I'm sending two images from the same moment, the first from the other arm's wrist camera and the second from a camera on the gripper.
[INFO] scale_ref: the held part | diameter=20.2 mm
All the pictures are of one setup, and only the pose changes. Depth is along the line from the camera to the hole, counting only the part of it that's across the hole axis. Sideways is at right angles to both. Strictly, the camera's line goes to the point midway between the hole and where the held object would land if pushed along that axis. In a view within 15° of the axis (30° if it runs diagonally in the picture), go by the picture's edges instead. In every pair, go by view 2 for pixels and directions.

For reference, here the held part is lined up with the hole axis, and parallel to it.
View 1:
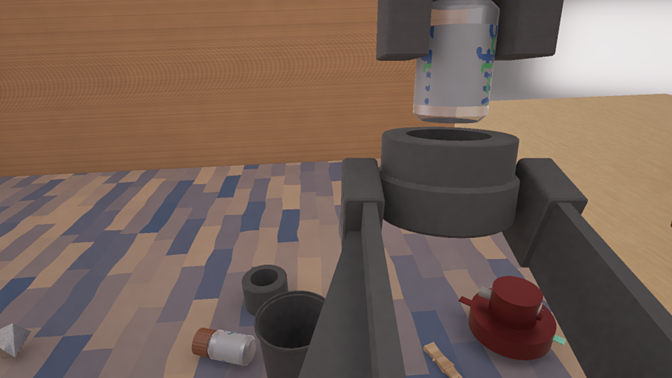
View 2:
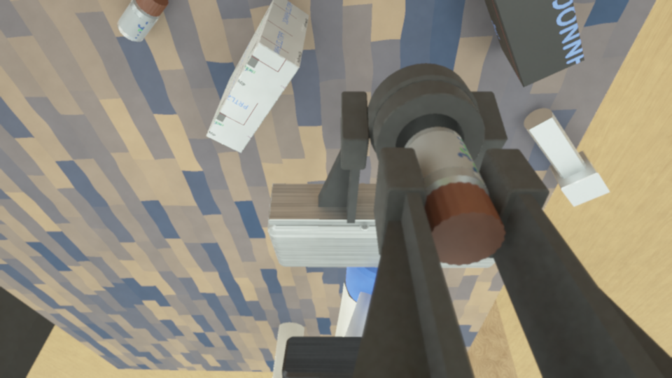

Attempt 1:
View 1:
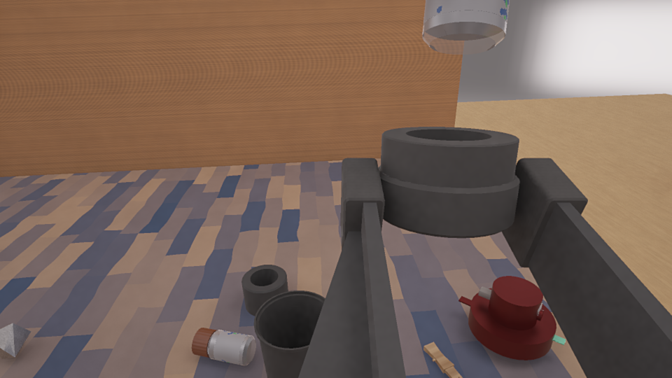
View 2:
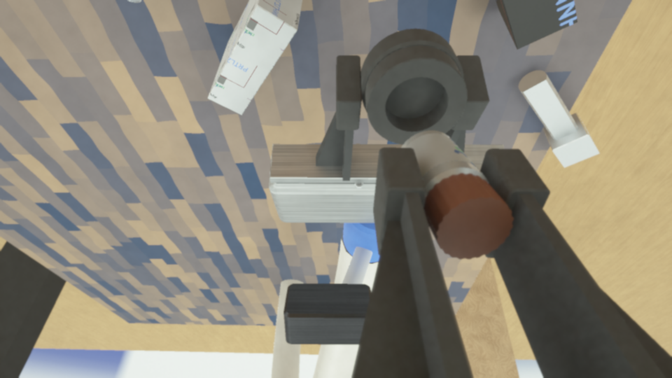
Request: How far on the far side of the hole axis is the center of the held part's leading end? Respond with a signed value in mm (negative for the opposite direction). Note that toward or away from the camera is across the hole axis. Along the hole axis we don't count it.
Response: 4.8
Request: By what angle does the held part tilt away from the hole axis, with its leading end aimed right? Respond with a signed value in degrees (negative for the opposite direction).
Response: -10
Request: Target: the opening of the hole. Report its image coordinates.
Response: (416, 106)
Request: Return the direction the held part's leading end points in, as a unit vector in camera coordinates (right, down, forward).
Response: [-0.08, -0.51, 0.86]
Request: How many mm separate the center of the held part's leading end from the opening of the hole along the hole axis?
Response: 23.7 mm

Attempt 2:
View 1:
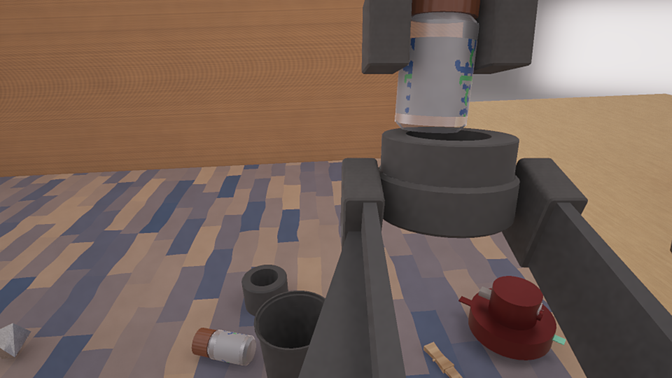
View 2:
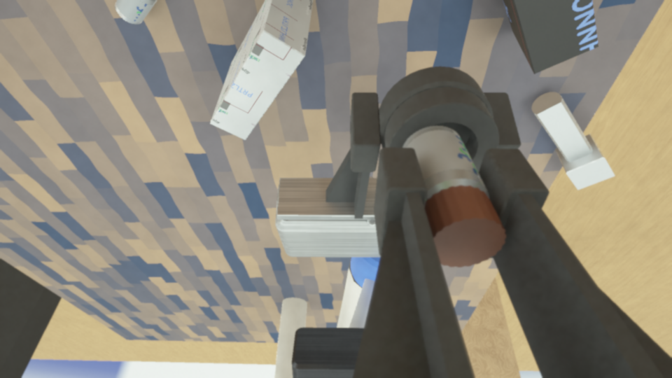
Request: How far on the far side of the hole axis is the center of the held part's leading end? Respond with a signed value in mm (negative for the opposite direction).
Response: -4.0
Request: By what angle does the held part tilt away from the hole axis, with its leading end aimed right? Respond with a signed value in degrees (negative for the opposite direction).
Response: -2
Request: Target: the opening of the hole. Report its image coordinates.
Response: (442, 151)
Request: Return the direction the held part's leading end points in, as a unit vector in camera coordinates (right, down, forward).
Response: [-0.02, -0.66, 0.75]
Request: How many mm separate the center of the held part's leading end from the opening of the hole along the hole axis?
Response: 1.0 mm

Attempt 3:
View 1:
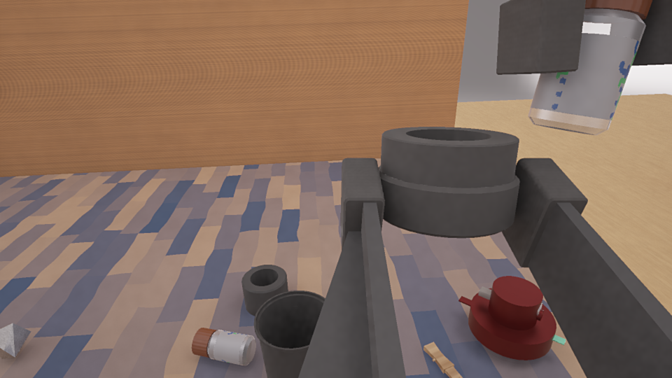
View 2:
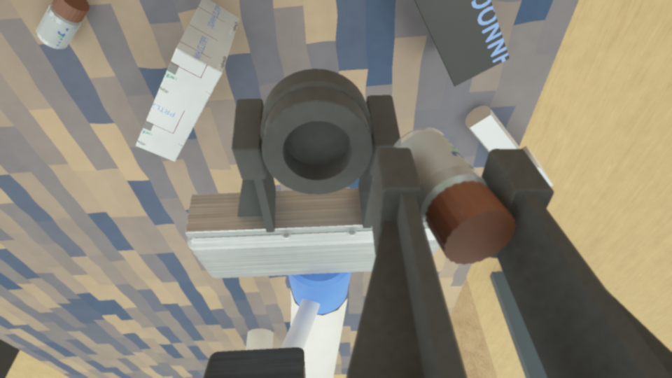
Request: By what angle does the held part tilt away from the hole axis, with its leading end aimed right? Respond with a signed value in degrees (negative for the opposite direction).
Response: -8
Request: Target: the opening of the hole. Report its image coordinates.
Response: (317, 152)
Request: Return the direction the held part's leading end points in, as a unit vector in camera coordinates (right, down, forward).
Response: [-0.21, -0.61, 0.77]
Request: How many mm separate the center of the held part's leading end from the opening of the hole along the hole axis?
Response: 1.4 mm
